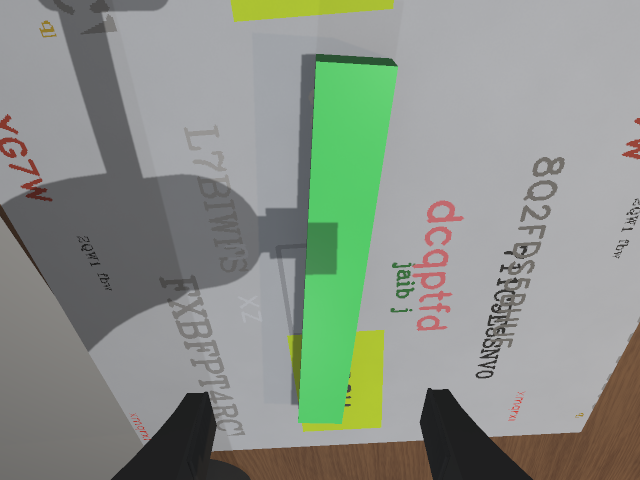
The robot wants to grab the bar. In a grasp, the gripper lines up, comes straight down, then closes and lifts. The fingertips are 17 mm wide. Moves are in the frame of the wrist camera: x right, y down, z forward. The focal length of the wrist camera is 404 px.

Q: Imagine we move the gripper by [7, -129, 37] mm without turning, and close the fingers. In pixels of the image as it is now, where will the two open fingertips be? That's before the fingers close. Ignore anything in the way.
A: [254, 40] and [415, 39]

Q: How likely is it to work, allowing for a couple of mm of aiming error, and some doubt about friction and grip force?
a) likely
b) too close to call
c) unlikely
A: b
